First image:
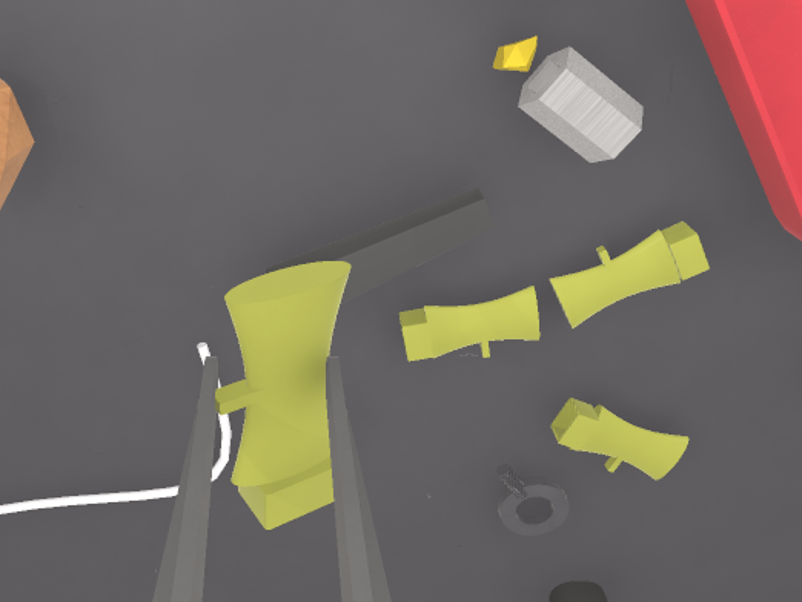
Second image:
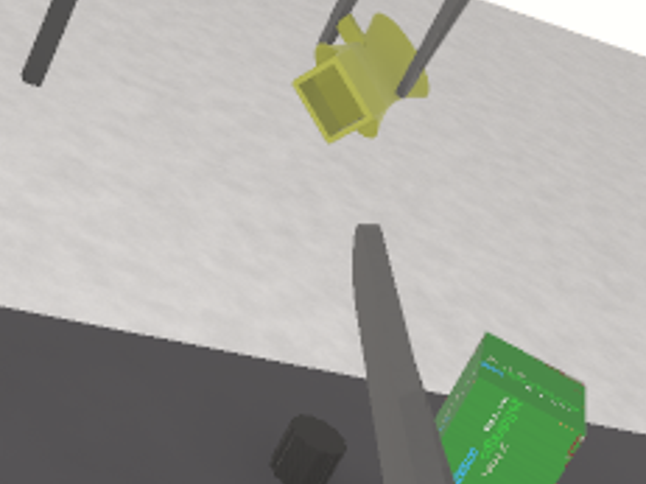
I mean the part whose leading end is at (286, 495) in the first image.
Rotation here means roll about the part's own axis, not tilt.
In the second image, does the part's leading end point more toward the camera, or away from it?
Toward

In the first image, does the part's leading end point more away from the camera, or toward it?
Away

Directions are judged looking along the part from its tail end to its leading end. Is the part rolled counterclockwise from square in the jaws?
Yes

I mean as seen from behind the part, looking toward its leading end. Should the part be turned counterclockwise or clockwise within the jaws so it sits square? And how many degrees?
Clockwise, 29°

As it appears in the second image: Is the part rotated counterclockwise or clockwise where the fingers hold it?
Clockwise
